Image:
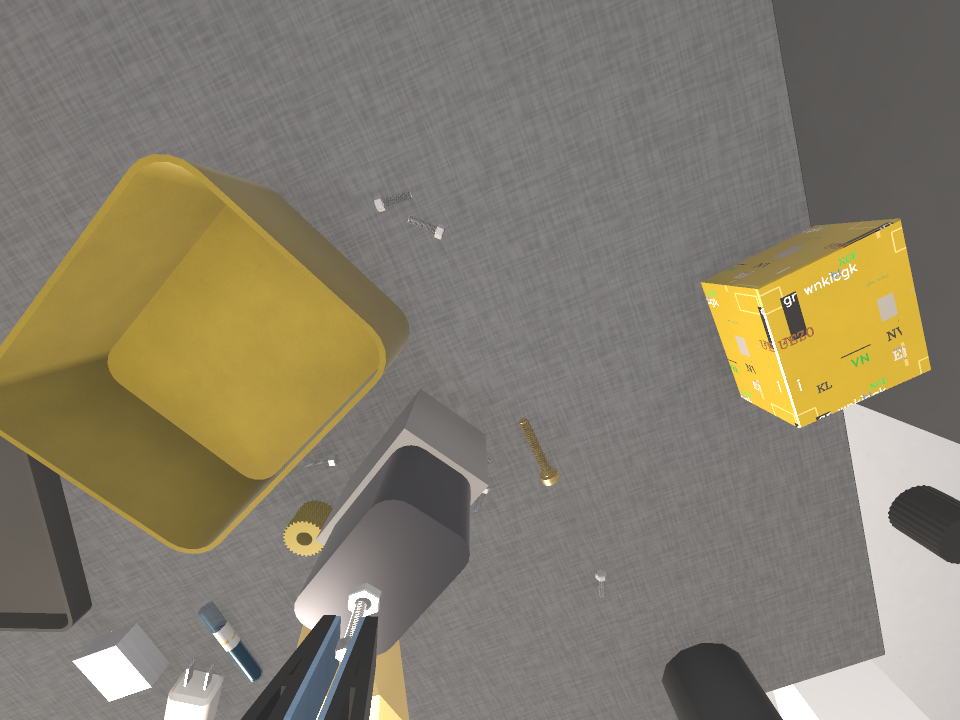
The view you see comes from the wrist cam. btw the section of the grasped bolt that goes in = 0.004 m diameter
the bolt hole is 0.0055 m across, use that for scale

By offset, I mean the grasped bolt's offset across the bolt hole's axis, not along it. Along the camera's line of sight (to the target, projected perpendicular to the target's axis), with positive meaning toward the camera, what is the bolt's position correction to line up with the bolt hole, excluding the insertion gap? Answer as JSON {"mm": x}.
{"mm": -1}

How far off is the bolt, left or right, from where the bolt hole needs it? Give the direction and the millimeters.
1 mm left

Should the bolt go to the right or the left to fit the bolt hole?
It should go to the right.
